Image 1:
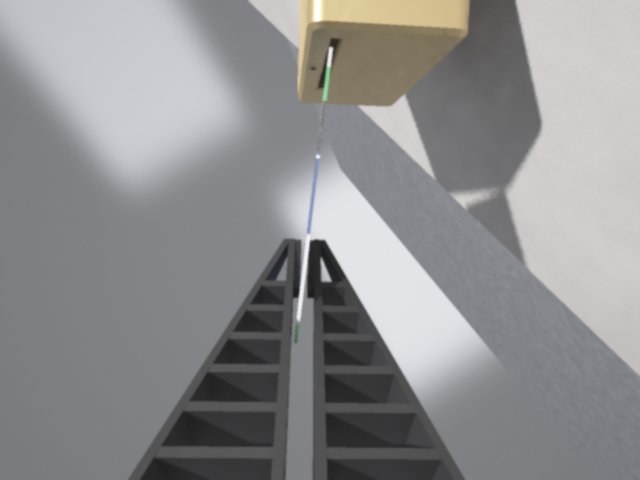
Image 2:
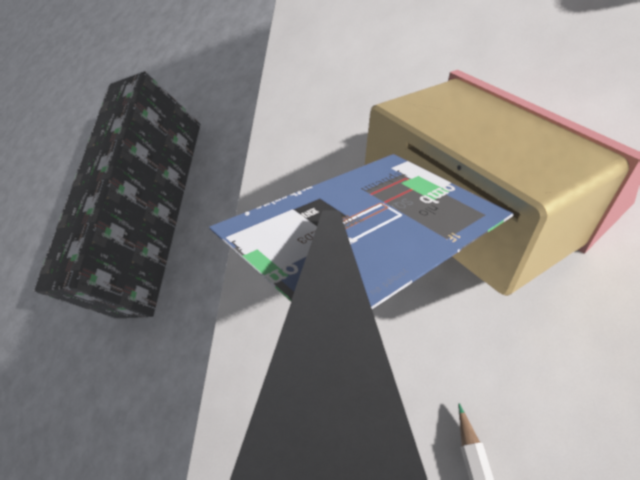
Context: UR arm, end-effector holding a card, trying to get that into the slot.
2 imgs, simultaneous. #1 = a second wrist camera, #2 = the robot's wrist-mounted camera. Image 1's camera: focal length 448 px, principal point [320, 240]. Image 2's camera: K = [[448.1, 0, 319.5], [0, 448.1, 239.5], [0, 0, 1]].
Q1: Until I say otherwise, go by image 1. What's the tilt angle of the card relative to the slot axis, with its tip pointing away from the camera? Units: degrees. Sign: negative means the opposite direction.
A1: 7
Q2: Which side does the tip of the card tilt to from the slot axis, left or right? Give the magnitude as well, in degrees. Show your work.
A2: Tip at [326, 83]
50 mm back along its center line: [309, 224]
If it were straight, that would be at [322, 225]
The difference has a component of 13.0 px left
At about 2.84 px/mm, that's 13.0 / 2.84 = 4.6 mm
Its rear end leans asin(4.6 / 50) = 5° that way, so its tip points right
So: right, 5°
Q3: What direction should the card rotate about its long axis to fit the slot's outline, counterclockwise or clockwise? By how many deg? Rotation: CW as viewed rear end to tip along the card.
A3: clockwise, 3°
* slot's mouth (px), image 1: [326, 68]
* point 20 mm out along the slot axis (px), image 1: [325, 126]
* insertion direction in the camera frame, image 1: [0.03, -1.00, -0.07]
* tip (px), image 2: [447, 182]
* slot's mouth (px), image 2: [456, 178]
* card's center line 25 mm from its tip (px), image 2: [405, 203]
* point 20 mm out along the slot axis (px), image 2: [418, 195]
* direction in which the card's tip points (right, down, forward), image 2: [0.74, -0.36, 0.56]
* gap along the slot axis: 5.0 mm
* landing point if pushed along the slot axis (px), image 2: [456, 178]
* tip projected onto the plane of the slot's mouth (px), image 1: [326, 68]
